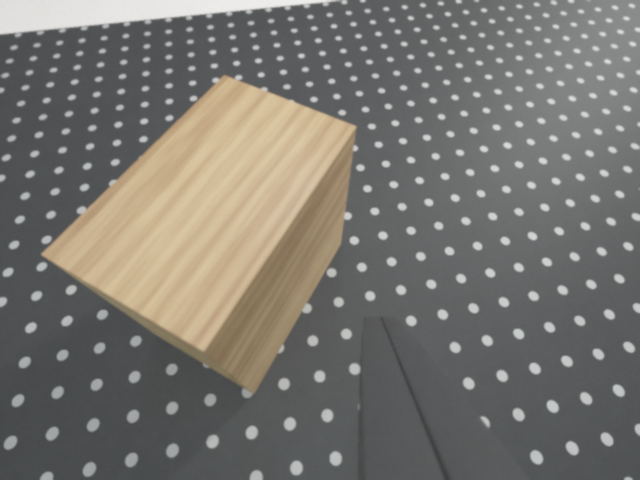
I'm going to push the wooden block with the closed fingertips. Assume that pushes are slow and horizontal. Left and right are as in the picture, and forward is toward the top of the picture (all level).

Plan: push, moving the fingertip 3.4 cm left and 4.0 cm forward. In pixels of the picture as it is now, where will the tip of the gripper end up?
[274, 212]

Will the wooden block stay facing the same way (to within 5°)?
No.

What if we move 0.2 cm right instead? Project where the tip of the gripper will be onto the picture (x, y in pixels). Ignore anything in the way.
[385, 322]

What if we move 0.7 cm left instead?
[355, 322]
